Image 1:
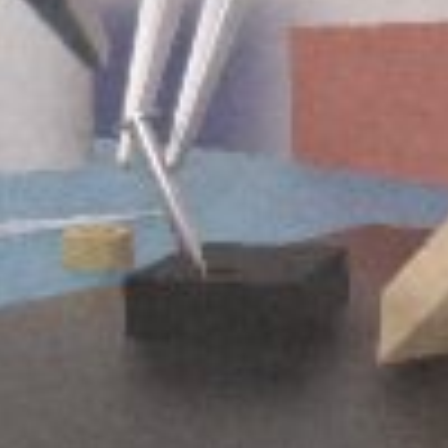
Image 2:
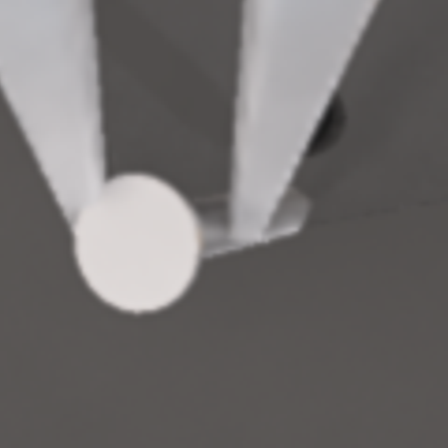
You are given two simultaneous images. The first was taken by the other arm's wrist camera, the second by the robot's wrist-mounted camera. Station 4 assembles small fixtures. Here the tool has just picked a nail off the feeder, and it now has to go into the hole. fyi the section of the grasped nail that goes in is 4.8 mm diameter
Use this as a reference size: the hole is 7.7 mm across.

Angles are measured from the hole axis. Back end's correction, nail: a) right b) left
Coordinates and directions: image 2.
a
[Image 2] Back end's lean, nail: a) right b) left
b
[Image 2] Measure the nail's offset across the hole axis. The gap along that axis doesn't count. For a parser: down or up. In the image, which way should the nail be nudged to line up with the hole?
up
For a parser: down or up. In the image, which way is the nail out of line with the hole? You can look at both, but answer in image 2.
down
